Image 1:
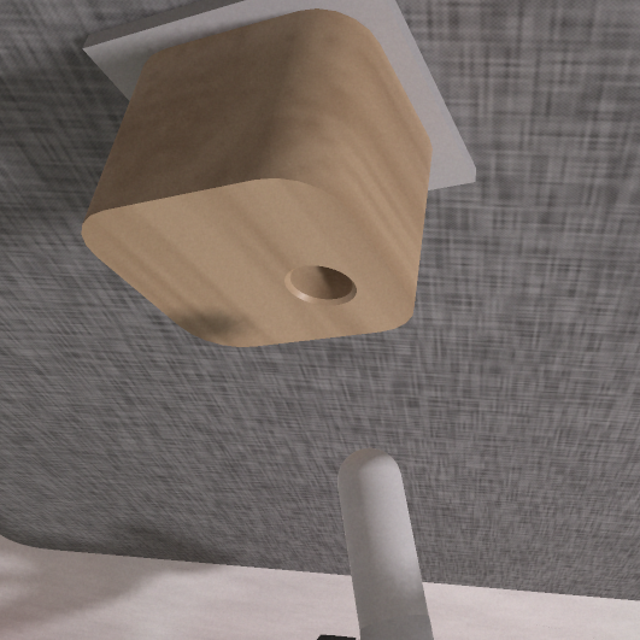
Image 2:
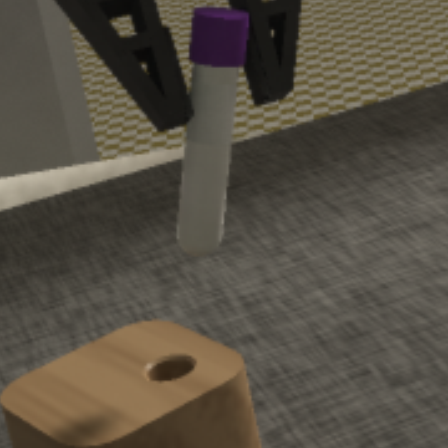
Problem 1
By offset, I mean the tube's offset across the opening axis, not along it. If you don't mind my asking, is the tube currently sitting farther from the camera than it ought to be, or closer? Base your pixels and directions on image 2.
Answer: closer

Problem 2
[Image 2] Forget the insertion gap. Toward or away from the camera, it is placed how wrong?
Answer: Too much toward the camera

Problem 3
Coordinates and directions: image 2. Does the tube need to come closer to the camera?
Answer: No.

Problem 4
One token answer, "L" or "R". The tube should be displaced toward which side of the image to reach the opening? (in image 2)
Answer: L

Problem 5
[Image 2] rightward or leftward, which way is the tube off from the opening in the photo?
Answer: rightward

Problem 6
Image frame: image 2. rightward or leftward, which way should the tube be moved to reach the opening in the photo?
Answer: leftward

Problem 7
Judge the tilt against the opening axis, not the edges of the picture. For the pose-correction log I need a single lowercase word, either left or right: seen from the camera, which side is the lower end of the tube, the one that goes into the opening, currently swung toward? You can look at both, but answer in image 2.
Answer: left

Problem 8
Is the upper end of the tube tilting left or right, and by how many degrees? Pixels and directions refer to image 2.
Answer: Right, 17 degrees

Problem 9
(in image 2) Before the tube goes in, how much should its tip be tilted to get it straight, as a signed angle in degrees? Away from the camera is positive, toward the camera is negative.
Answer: +3°
